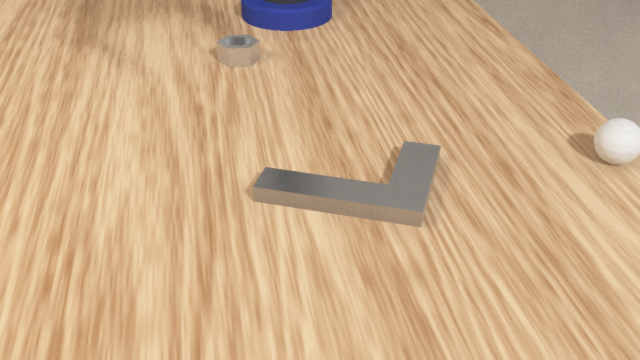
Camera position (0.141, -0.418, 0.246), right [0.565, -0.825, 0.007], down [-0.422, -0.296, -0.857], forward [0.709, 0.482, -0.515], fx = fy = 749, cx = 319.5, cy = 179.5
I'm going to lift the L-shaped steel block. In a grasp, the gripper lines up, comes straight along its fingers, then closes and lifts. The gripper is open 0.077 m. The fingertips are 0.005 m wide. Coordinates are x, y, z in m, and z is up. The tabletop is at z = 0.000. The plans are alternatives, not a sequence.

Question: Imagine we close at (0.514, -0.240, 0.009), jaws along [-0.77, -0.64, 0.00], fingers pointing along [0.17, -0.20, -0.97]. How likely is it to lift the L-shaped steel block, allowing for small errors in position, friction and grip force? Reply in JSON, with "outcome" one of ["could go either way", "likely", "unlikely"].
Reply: {"outcome": "unlikely"}

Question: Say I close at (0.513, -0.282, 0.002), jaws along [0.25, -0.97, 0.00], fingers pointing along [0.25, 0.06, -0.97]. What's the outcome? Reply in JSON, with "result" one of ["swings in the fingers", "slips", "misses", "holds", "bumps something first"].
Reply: {"result": "bumps something first"}

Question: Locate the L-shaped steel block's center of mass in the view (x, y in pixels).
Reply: (368, 186)

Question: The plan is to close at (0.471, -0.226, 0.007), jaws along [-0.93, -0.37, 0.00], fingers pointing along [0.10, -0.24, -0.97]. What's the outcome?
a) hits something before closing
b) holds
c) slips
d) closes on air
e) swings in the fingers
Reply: b

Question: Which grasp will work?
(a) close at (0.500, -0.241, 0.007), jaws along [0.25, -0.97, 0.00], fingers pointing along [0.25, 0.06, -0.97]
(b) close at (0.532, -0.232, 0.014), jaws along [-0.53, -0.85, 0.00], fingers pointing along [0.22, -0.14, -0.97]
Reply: (a)

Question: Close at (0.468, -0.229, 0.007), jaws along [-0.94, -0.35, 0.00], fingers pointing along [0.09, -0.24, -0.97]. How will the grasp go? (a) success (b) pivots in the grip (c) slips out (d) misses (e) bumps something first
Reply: a

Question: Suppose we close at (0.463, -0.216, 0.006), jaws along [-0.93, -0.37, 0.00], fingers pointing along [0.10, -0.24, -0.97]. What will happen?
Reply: It's held firmly, and lifts cleanly.

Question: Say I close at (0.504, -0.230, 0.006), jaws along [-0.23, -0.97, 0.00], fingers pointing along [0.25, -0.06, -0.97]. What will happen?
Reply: It swings in the fingers, since they grip too far from its center of mass.

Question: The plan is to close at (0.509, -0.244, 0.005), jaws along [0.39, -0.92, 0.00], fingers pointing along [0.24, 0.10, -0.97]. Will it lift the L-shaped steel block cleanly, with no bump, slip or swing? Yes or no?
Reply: Yes

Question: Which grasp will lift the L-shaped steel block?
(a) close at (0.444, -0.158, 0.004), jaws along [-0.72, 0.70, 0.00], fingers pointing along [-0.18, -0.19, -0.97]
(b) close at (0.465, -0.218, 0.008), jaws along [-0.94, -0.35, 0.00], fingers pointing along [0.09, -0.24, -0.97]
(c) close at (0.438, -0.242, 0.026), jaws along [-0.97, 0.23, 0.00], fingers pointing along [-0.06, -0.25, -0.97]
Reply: (b)
